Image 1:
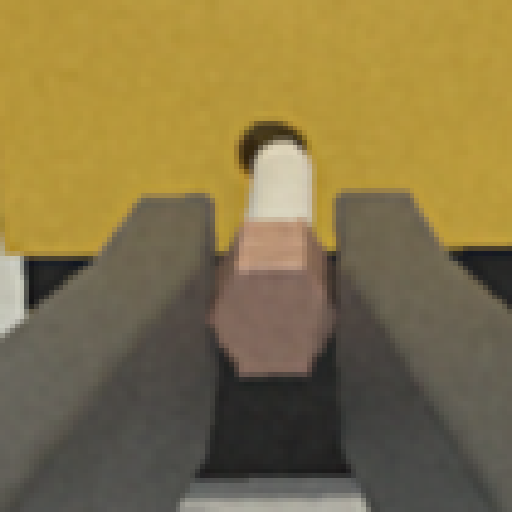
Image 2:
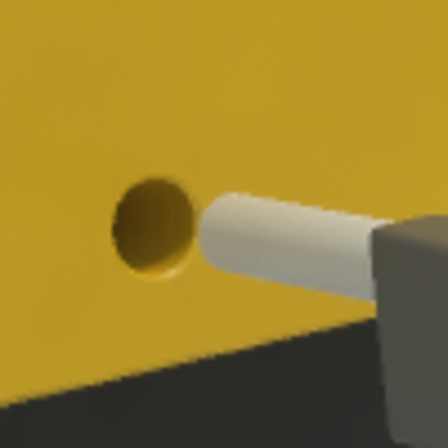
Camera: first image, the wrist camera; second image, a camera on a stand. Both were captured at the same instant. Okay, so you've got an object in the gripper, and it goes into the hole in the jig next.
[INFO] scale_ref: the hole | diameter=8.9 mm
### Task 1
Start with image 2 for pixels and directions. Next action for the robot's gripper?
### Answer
Shift the object 0.9 mm toward the bottom of the picture and 1.3 mm toward the viewer. Then slide it straight in.
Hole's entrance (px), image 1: (272,155)
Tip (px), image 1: (282,170)
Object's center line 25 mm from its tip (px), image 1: (279,220)
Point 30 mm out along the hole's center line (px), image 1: (266,211)
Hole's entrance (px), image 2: (157,227)
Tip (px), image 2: (231,232)
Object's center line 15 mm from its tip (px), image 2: (322,250)
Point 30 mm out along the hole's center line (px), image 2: (335,262)
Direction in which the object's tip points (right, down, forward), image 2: [-0.58, -0.16, 0.80]
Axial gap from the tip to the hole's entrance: 10.6 mm
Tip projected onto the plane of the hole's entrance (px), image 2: (170,220)
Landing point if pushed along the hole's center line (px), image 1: (283,152)
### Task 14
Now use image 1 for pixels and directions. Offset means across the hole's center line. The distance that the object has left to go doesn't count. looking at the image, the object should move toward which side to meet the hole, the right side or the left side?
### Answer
the left side
